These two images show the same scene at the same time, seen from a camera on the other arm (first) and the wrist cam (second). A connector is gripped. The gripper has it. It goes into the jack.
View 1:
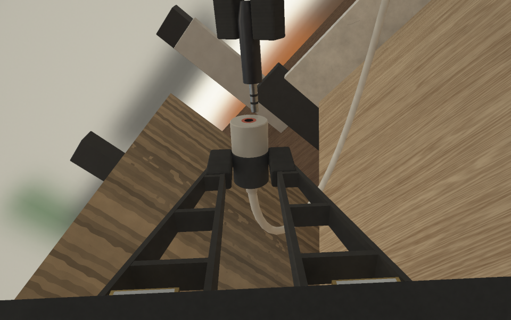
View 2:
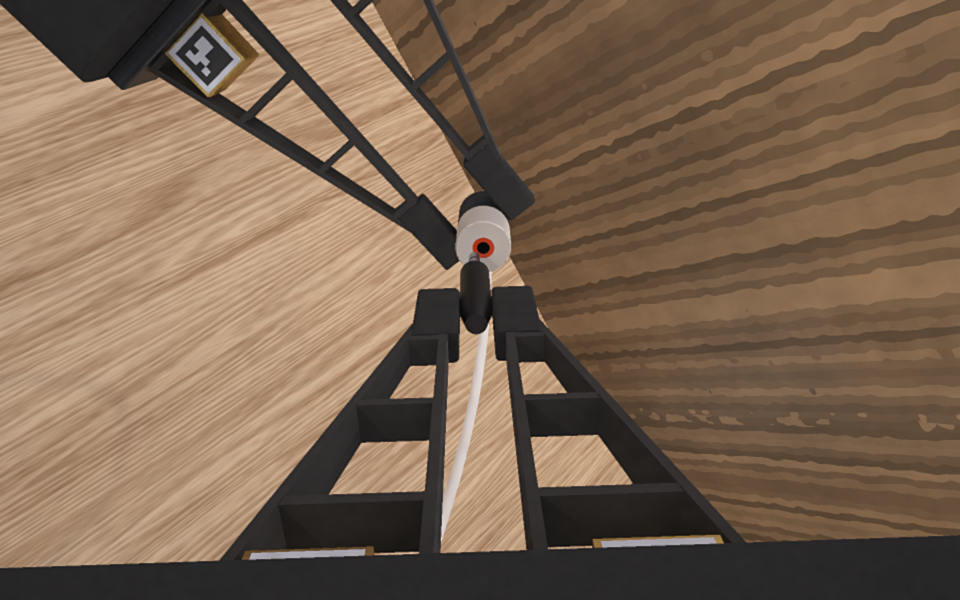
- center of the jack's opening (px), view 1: (248,120)
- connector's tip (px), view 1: (255,112)
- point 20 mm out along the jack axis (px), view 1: (247,77)
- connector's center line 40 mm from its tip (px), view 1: (247,17)
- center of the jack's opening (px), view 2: (483,247)
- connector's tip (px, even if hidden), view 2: (474,256)
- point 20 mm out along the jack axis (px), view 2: (483,274)
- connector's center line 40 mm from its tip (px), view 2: (475,313)
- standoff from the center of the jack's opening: 4.1 mm
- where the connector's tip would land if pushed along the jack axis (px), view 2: (474,251)
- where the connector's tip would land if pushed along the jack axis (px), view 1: (255,120)
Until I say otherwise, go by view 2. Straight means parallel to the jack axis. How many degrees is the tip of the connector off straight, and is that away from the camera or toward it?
2.1°, away from the camera
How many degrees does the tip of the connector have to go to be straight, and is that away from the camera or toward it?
2.1°, toward the camera
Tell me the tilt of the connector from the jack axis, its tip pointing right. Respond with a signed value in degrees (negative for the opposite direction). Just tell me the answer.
-1.4
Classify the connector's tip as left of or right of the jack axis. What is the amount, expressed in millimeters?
left, 2.8 mm
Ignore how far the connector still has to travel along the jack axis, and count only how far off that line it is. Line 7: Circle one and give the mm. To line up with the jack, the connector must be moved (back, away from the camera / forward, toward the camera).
Forward, toward the camera, 1.3 mm
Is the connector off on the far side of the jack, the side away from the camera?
Yes
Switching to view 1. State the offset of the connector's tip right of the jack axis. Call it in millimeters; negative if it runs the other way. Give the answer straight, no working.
3.0
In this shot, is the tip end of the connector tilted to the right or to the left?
It's tilted to the right.
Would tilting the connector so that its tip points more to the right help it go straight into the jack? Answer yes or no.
no
